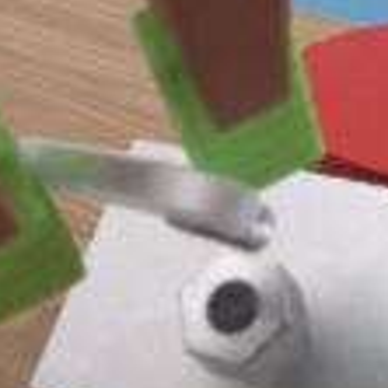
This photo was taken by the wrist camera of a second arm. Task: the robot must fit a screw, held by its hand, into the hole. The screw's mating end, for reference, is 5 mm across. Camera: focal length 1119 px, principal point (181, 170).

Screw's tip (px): (254, 228)
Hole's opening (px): (232, 306)
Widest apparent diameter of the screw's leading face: 51 px
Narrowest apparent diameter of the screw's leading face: 42 px
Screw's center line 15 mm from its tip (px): (163, 195)
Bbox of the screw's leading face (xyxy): [233, 203, 276, 253]
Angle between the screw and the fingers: 26.7°
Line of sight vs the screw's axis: 33.0°
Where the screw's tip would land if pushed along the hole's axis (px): (271, 249)
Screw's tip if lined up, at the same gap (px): (213, 287)

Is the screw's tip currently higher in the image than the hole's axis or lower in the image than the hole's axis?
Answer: Higher

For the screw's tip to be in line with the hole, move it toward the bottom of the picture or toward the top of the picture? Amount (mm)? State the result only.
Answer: 5.4 mm down

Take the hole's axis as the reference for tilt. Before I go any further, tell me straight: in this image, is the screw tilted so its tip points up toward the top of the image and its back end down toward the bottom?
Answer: Yes
